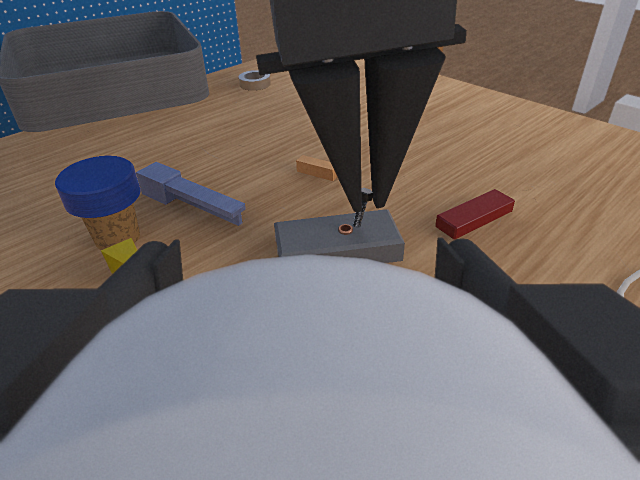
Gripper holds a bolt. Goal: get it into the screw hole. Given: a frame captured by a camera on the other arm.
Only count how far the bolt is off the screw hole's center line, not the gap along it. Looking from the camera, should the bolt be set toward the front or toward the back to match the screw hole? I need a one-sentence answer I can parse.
It should be set toward the front.

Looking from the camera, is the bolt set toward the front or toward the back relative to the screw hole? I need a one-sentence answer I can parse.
It is set toward the back.

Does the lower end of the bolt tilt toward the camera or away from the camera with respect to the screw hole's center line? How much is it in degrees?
toward, 10°

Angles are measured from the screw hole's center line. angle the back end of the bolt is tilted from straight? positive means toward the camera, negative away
-10°

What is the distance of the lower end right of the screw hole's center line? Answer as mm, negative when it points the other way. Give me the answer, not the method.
6.1

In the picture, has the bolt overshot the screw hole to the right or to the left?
It has overshot to the right.

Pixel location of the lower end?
(356, 225)

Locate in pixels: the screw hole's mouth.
(345, 228)

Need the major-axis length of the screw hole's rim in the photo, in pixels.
10 px

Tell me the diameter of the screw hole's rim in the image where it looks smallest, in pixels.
6 px

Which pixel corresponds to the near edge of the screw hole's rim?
(345, 231)

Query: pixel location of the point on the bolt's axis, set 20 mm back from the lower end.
(365, 194)

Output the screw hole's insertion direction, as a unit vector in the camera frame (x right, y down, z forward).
[0.03, 0.79, 0.62]

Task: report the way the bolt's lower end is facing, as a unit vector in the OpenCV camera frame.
[-0.21, 0.86, 0.47]

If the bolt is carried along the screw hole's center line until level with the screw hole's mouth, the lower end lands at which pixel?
(356, 226)
